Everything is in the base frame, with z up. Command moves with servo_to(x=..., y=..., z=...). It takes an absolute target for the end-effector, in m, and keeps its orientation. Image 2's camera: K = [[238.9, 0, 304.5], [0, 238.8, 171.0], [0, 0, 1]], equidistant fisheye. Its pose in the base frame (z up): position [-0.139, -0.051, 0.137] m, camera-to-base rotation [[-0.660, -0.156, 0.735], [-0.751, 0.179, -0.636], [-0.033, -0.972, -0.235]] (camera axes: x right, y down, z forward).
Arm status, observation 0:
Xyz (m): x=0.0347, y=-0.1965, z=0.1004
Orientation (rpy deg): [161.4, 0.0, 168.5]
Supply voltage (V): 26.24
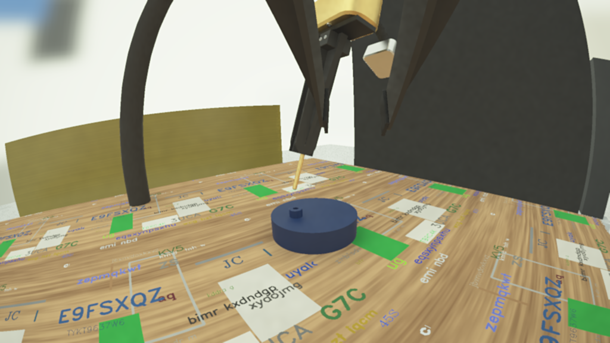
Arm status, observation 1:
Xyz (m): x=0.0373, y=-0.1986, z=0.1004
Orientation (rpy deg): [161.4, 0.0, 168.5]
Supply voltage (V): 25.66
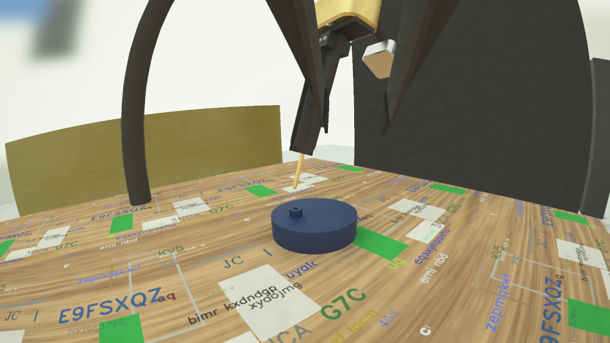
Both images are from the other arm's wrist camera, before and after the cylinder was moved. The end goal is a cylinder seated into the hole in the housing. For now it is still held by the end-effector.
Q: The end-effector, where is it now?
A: x=0.0373, y=-0.1986, z=0.1004

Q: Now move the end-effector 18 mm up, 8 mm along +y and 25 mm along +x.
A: servo_to(x=0.0623, y=-0.1906, z=0.1184)
